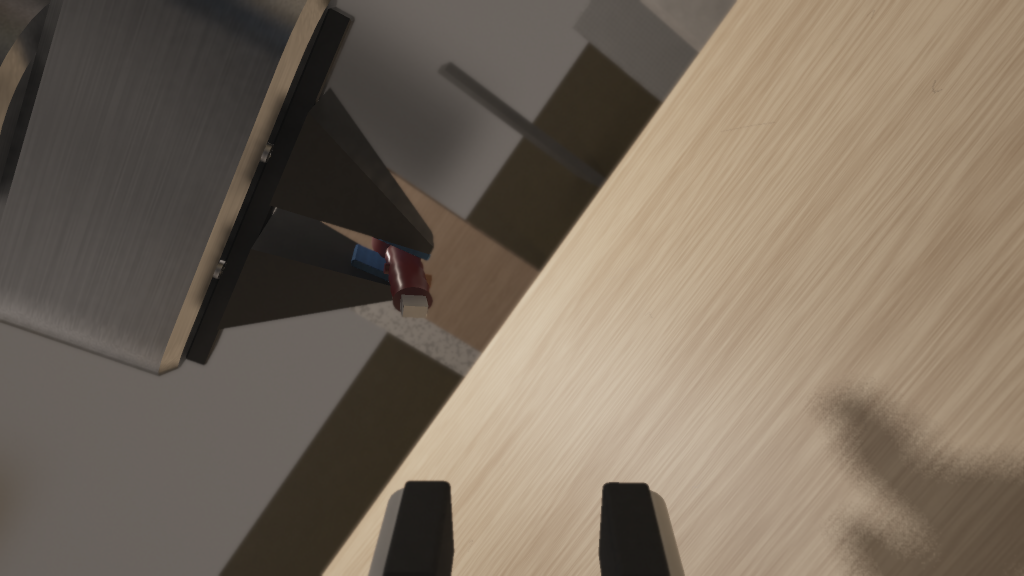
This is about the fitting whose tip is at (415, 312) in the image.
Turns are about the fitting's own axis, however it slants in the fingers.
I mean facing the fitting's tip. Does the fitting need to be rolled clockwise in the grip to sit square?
yes
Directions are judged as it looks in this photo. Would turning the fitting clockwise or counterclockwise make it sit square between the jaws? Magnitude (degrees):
clockwise, 18°
